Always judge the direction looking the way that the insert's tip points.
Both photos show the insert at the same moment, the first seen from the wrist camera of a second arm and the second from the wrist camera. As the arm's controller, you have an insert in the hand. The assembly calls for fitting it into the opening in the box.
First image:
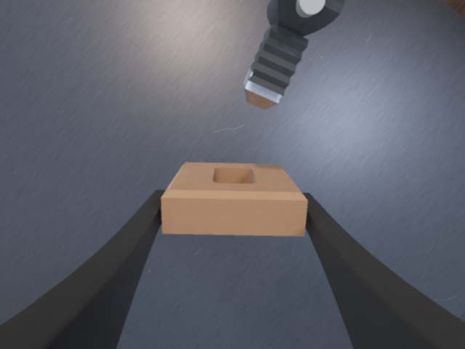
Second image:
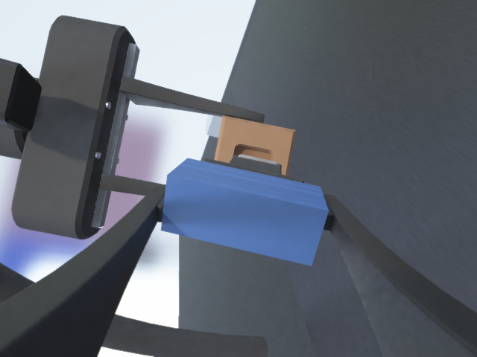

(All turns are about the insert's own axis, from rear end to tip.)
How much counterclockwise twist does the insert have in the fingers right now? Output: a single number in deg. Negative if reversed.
-7.9
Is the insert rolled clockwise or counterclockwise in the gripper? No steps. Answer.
clockwise
